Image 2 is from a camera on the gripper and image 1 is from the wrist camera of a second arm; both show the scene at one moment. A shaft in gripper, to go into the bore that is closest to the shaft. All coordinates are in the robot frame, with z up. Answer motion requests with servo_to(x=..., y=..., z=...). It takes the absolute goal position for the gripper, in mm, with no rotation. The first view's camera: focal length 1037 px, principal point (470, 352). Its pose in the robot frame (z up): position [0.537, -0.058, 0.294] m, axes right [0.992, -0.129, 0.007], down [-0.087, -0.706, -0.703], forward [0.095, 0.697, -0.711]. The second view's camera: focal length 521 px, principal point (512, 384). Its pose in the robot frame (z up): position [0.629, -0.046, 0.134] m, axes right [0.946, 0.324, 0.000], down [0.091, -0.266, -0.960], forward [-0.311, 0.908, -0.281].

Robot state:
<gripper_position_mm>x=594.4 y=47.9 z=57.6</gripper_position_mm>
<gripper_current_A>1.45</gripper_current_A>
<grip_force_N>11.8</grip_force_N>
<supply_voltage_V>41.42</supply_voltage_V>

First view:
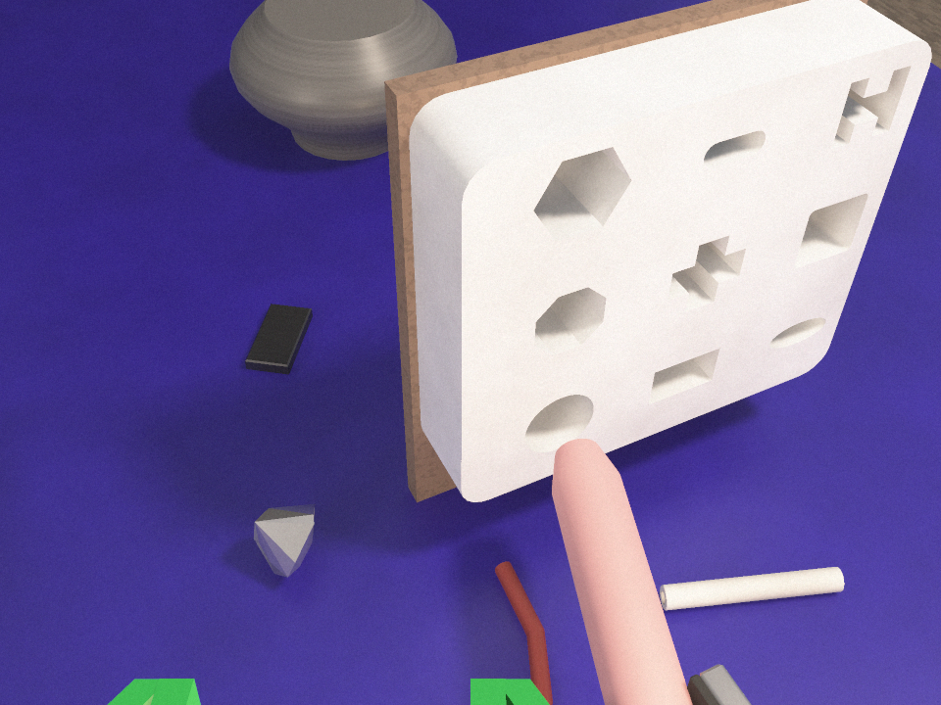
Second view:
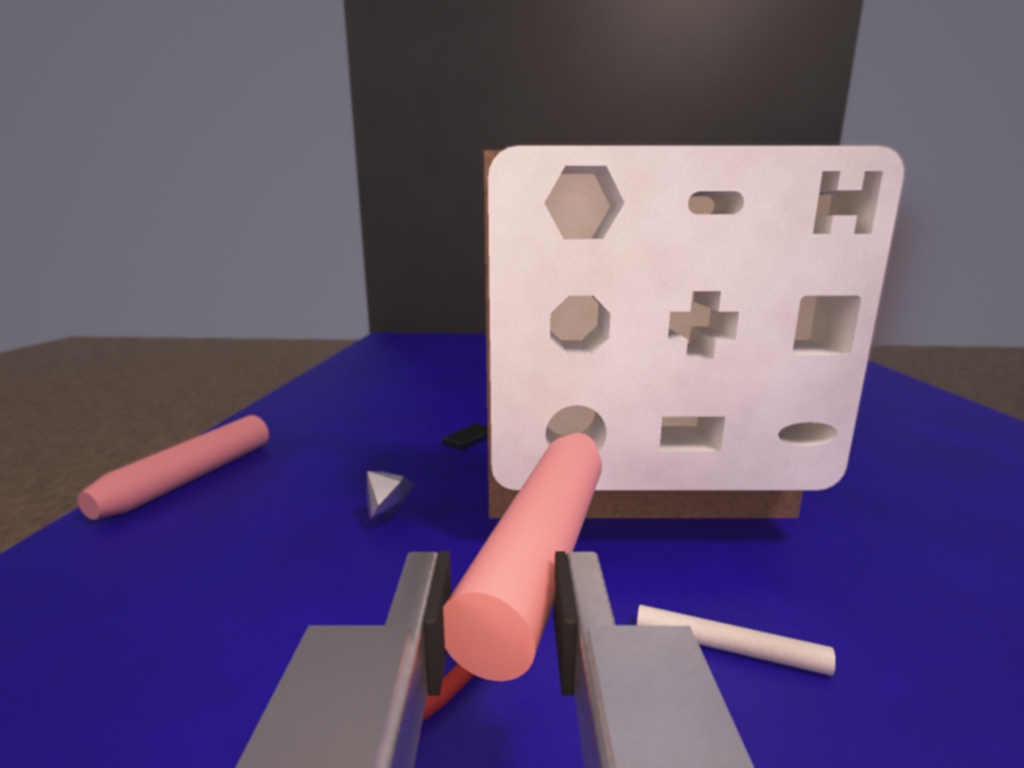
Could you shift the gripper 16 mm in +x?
servo_to(x=610.4, y=47.9, z=57.6)
